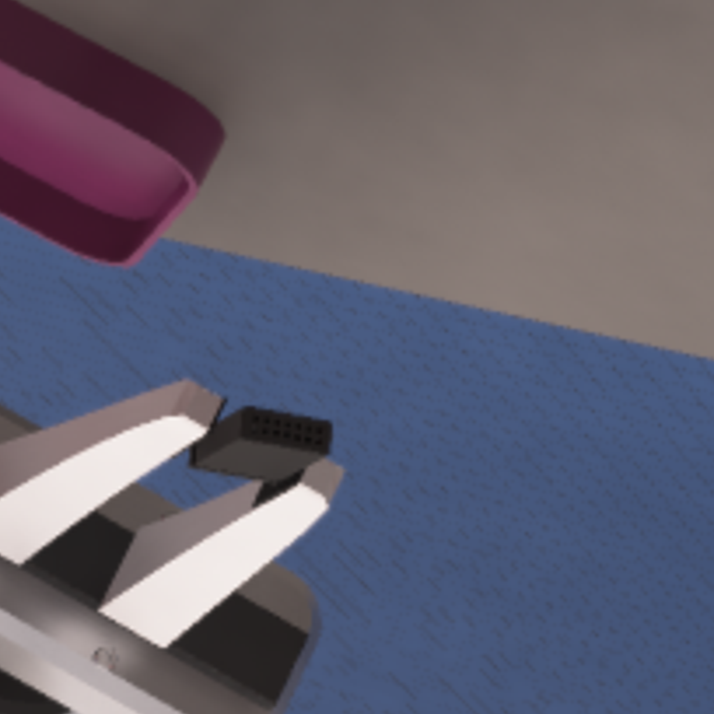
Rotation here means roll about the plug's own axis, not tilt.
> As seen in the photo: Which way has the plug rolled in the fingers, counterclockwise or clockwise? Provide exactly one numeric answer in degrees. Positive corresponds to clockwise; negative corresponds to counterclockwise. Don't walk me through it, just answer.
-19.7

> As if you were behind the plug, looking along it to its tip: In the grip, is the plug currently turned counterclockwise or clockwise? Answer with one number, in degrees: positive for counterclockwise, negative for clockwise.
-19.7
